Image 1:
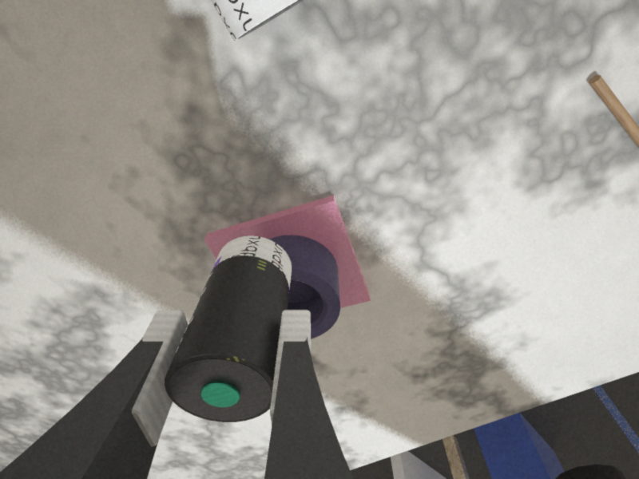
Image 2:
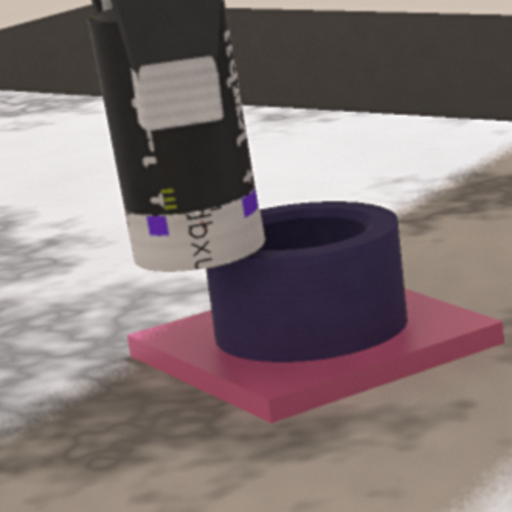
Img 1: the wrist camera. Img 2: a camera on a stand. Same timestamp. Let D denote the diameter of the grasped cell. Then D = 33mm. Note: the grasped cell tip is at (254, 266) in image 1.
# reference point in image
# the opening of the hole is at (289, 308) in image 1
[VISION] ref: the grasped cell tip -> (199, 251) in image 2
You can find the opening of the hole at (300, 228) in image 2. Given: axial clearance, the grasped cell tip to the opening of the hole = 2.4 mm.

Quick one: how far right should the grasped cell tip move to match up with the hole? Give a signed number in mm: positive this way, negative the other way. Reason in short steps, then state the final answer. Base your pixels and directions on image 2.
Tip at (199, 251), hole at (300, 228)
Gap along the axis ≈ 2.4 mm
Pushed straight in, it lands at (200, 260)
Its miss has a component of 102.4 px left
Scale that way ≈ 3.92 px/mm
Offset = 102.4 / 3.92 = 26.1 mm
=> 26.1
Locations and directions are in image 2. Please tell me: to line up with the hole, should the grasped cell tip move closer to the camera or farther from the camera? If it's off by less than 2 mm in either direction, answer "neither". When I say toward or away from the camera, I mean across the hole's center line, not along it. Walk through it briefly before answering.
Image 2: tip at (199, 251), hole at (300, 228)
Image 1: tip at (254, 266), hole at (289, 308)
Let g be the gap along the axis, d the offset away from image 2's camera, and s the offset to the right in image 2
s ≈ -26.1 mm
In image 2 it looks -2.9 mm out along the axis: 0.96 g + 0.27 d + 0.01 s = -2.9
In image 1 it looks -17.1 mm across the axis (right is positive): 1.0 d - 0.06 s = -17.1
Solving: g = 2.5 mm, d = -18.7 mm
=> Farther
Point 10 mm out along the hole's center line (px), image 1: (287, 324)
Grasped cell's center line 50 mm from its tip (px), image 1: (229, 360)
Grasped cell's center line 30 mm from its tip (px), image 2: (178, 134)
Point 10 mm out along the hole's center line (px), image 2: (295, 191)
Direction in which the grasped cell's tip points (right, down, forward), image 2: [0.13, 0.93, 0.35]
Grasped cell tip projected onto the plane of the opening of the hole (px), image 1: (255, 263)
